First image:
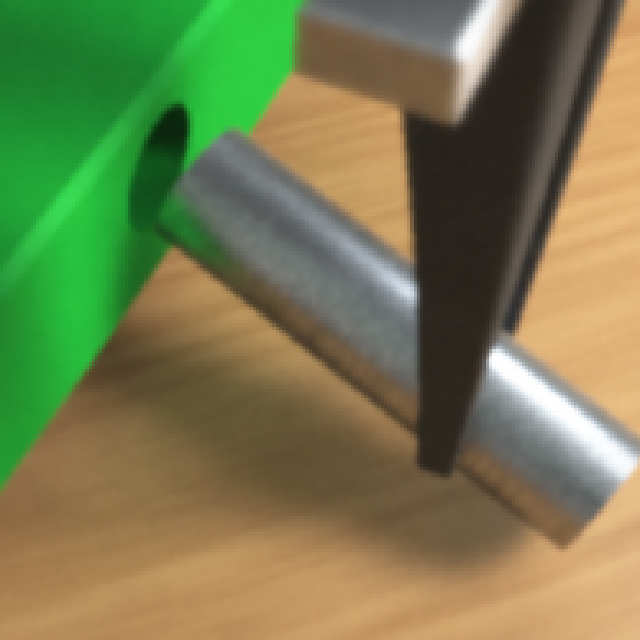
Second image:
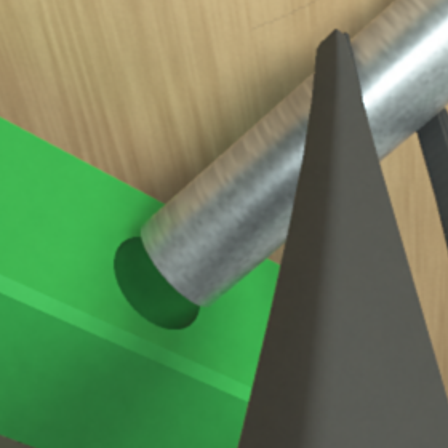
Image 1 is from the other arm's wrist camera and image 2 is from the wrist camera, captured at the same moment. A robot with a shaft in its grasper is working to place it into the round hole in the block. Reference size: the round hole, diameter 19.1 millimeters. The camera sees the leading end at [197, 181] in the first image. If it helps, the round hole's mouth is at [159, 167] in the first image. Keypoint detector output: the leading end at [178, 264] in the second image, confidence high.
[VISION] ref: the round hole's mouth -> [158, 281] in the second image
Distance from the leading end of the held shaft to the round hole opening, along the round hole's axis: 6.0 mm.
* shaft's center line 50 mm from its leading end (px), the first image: [483, 402]
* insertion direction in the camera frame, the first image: [-0.86, -0.30, 0.41]
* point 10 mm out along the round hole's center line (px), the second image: [191, 251]
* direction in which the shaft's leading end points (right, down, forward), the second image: [-0.73, 0.66, 0.19]
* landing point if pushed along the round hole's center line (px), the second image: [158, 281]
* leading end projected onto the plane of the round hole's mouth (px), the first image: [159, 167]

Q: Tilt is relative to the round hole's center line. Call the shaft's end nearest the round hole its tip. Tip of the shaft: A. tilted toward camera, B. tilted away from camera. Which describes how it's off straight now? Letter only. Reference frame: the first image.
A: A

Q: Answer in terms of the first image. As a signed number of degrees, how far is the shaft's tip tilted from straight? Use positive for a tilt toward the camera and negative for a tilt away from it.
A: +4°

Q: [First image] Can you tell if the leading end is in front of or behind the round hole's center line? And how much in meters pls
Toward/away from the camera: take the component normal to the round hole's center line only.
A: 0.0000 m

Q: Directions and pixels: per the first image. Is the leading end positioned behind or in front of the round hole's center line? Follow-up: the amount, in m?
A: 0.0000 m

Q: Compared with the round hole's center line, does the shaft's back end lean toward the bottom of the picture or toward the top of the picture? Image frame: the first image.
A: down
